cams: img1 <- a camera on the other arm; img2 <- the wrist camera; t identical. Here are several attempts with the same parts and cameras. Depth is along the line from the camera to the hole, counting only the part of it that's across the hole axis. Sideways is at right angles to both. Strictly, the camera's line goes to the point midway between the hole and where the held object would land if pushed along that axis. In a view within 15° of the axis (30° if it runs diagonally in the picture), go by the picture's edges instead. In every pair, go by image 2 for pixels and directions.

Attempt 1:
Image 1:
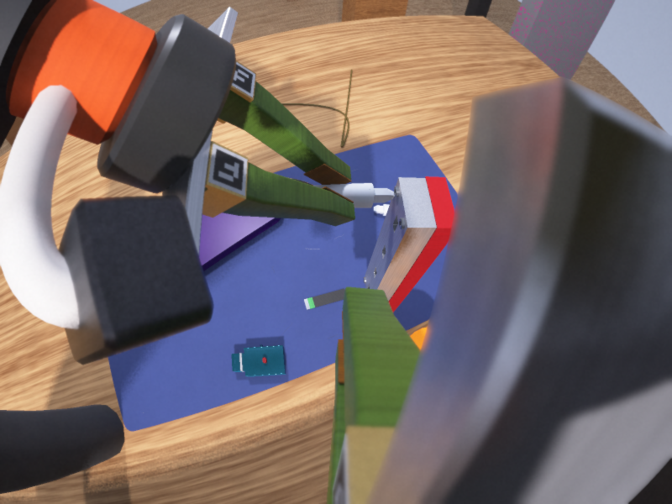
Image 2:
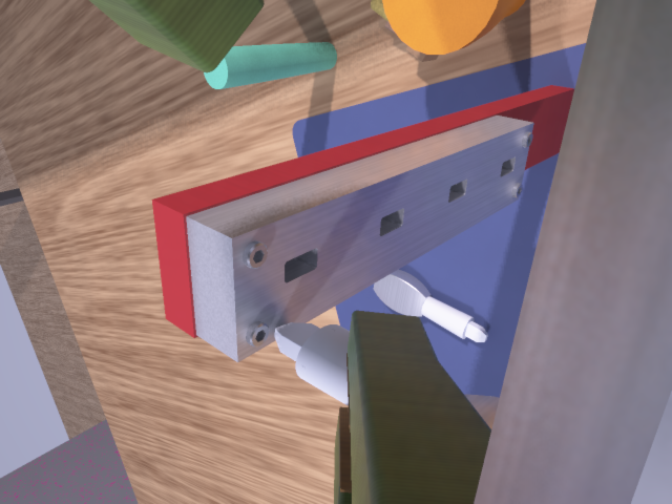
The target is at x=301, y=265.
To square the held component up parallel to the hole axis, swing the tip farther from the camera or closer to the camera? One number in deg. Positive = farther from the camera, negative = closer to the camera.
-3

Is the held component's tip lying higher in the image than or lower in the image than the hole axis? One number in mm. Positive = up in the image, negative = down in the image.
-16

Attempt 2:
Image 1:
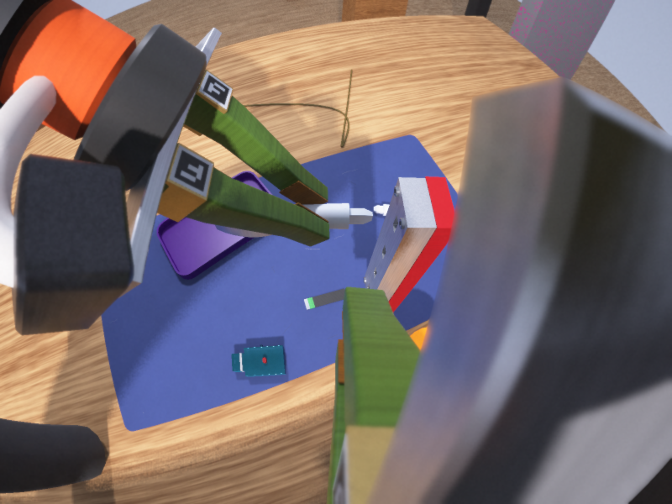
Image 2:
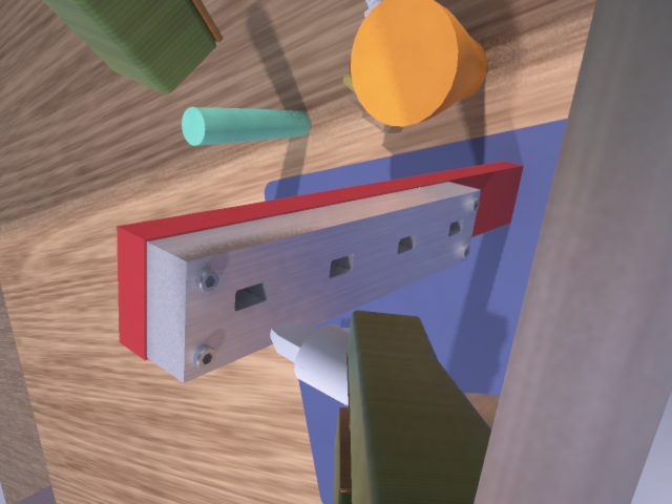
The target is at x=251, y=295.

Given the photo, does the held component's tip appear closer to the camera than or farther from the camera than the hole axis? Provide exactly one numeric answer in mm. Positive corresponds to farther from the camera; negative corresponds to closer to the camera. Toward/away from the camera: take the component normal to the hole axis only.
-1

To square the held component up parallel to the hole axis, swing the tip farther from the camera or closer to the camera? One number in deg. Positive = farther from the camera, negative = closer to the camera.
0

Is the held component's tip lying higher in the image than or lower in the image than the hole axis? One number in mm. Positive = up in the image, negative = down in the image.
-4

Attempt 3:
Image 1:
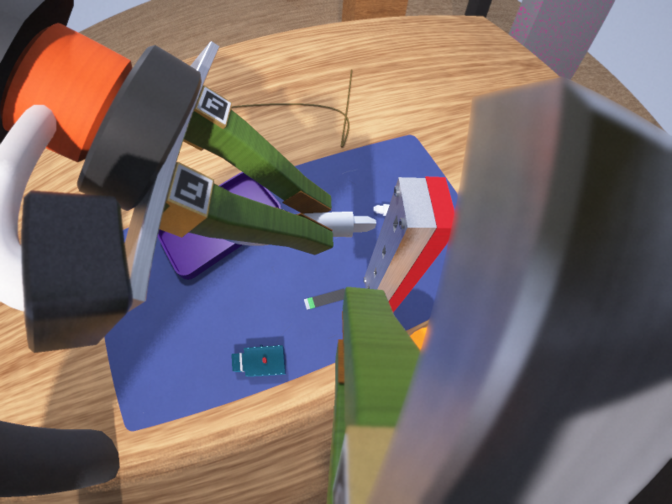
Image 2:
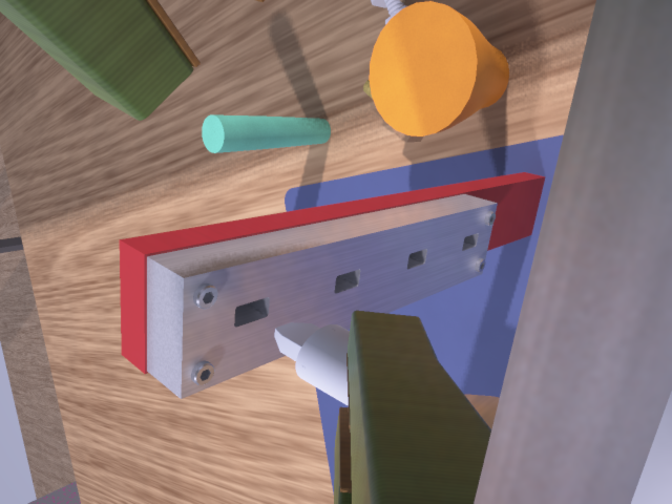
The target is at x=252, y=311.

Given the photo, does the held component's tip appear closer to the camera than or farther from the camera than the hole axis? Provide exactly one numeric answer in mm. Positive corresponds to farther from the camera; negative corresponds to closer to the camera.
0

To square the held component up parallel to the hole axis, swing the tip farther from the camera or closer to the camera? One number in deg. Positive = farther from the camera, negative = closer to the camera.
0

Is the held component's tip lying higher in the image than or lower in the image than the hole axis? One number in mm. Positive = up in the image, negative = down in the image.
0

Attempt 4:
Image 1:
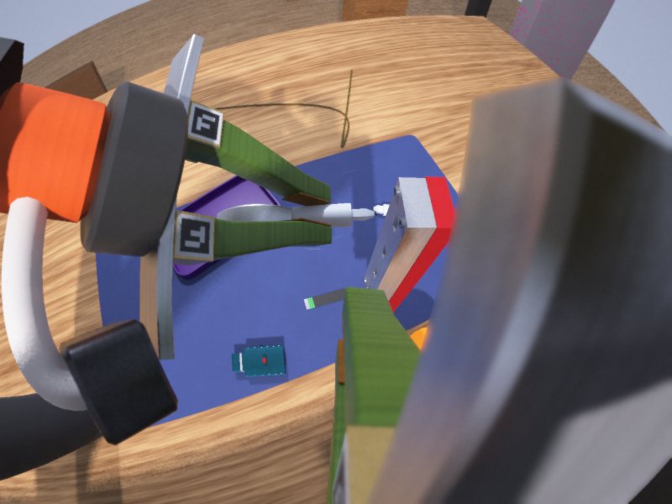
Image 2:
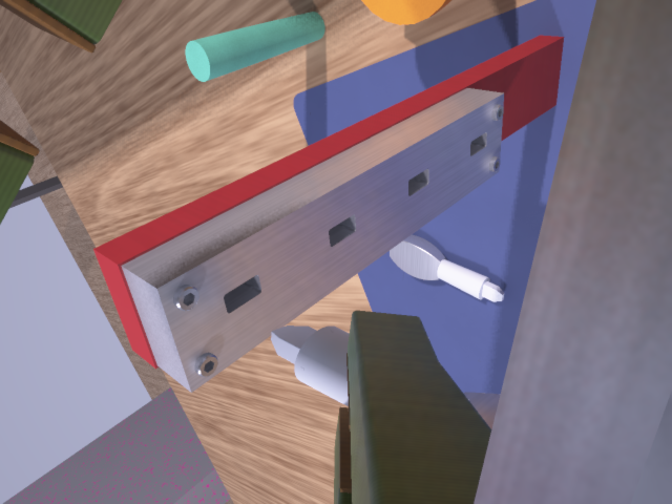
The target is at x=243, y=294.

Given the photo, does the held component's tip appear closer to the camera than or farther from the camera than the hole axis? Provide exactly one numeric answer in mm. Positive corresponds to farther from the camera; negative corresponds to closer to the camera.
5

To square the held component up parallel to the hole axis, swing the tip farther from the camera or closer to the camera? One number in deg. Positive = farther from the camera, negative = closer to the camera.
1

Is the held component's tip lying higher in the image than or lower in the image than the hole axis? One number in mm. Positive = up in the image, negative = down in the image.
-4
